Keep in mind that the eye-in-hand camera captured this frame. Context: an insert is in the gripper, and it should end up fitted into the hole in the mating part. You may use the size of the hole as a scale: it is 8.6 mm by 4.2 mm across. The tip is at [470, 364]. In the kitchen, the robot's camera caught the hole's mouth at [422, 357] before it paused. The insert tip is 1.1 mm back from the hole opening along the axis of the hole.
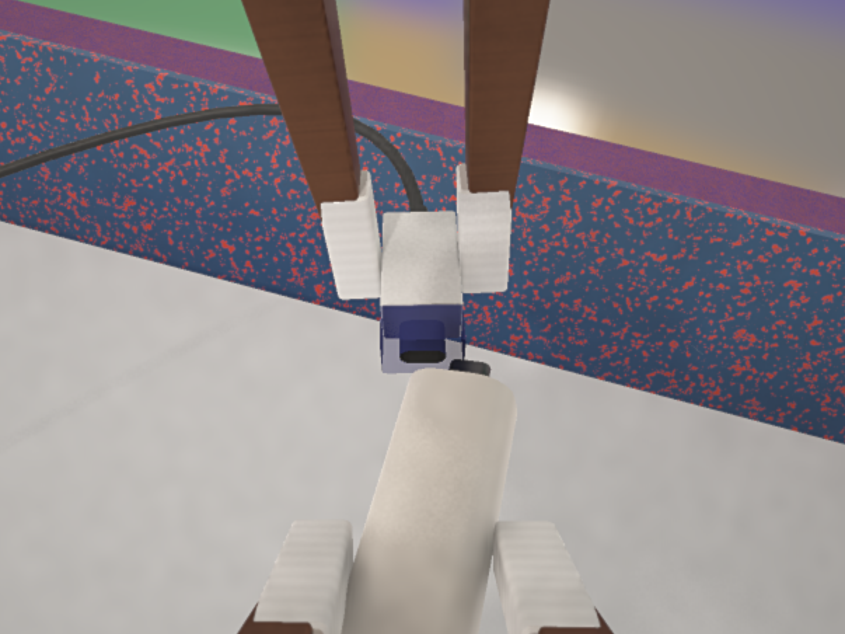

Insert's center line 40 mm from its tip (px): [415, 597]
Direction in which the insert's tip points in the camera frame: [0.29, -0.73, 0.61]
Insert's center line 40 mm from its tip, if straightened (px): [491, 608]
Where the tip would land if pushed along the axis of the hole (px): [470, 359]
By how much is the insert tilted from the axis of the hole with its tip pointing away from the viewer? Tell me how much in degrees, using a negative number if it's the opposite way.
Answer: 0
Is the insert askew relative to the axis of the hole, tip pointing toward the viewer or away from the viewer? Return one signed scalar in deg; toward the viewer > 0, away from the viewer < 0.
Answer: 0
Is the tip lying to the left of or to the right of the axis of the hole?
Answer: Right
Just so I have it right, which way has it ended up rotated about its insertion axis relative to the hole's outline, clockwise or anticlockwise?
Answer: Anticlockwise
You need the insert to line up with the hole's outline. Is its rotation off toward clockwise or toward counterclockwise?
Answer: It's off toward counterclockwise.
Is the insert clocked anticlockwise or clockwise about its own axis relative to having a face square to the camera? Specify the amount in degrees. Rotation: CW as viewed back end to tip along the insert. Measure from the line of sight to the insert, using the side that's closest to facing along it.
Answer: Anticlockwise, 15°
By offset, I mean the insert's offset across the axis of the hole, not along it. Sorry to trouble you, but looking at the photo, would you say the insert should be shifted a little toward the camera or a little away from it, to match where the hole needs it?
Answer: toward
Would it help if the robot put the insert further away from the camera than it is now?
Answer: No
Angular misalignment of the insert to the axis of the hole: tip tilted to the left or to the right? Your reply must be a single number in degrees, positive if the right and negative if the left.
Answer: 16
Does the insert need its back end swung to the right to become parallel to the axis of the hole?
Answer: Yes
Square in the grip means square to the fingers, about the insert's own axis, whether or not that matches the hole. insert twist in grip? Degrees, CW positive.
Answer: -11°
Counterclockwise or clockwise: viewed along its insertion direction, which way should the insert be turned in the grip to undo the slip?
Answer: It should be turned clockwise in the grip.
